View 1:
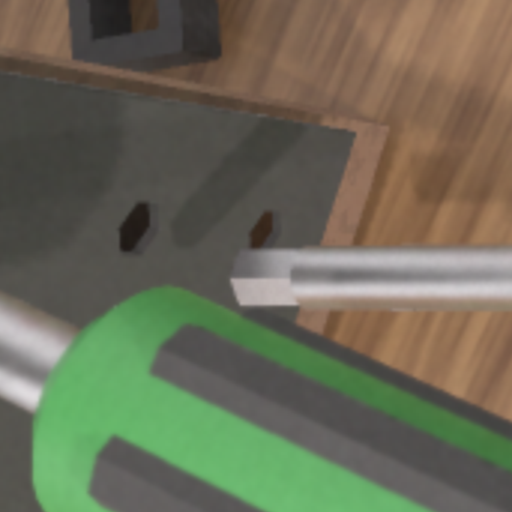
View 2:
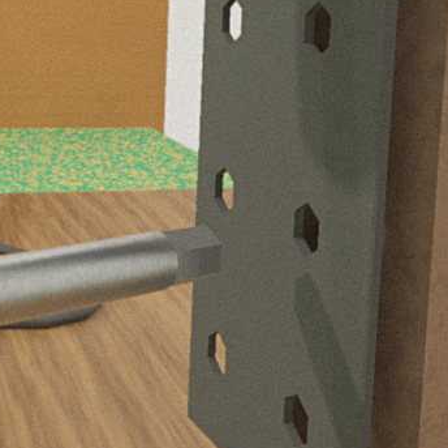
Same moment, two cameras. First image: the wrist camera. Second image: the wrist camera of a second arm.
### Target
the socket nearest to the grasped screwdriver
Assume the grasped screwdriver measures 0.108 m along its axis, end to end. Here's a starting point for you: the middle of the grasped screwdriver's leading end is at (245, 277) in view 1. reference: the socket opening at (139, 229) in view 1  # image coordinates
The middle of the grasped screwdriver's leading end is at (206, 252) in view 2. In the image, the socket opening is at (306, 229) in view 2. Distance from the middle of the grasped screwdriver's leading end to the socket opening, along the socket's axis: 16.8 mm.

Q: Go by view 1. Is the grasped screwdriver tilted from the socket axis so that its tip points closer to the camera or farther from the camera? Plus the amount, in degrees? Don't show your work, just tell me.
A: Farther, 7°
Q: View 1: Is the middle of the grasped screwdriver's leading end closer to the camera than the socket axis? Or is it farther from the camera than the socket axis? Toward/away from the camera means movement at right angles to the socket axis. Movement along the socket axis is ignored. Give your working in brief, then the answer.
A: View 1: tip at (245, 277), socket at (139, 229)
View 2: tip at (206, 252), socket at (306, 229)
Let g be the gap along the axis, d the offset away from view 1's camera, and s the offset downward in view 1
s ≈ 0.1 mm
In view 1 it looks 15.3 mm out along the axis: 0.82 g + 0.58 d = 15.3
In view 2 it looks 2.3 mm across the axis (down is positive): 0.87 d - 0.49 s = 2.3
Solving: g = 16.7 mm, d = 2.7 mm
=> Farther
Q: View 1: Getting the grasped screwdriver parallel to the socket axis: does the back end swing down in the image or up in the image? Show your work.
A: Tip at (245, 277)
30 mm back along its center line: (441, 277)
If it were straight, that would be at (431, 360)
The difference has a component of 79.3 px up in the image
At about 7.8 px/mm, that's 79.3 / 7.8 = 10.2 mm
Its back end leans asin(10.2 / 30) = 20° that way, so its tip points down in the image
=> Down
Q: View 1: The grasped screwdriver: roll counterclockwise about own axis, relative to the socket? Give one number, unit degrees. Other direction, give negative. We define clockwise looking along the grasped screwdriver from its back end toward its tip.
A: 0
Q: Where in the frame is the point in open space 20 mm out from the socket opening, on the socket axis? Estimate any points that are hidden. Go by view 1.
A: (255, 280)
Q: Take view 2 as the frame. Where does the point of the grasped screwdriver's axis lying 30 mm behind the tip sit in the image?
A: (43, 282)
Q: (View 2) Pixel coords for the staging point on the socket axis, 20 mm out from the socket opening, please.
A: (189, 238)
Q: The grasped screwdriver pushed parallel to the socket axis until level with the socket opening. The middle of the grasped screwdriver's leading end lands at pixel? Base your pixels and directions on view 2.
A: (302, 244)
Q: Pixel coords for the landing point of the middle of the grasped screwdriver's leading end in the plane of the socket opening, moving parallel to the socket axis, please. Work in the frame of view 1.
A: (149, 234)
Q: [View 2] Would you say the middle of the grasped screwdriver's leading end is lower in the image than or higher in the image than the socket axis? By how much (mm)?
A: Lower, 2.3 mm
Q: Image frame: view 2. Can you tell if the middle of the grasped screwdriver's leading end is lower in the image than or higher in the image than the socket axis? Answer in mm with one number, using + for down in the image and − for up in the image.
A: 2.3
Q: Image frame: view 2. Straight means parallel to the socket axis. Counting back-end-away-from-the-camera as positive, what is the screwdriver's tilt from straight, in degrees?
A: -21 degrees
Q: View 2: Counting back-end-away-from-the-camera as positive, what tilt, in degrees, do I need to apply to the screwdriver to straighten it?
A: 21 degrees
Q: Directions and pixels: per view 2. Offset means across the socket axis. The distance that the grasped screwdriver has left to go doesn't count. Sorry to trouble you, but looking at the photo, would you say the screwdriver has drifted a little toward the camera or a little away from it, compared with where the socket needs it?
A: away
